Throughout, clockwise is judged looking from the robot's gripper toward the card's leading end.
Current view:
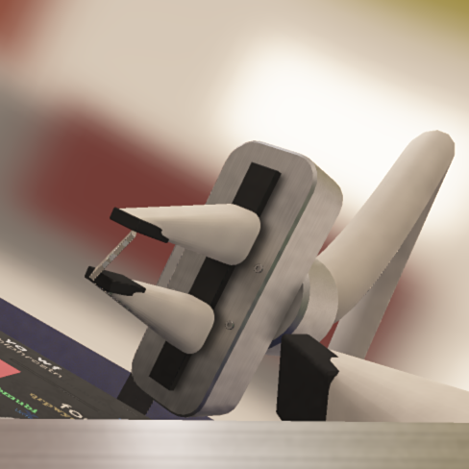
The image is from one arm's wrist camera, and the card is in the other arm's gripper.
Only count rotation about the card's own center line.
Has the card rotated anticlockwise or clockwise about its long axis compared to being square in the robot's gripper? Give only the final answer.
anticlockwise
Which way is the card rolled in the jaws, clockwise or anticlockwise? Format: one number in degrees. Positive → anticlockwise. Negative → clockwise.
20
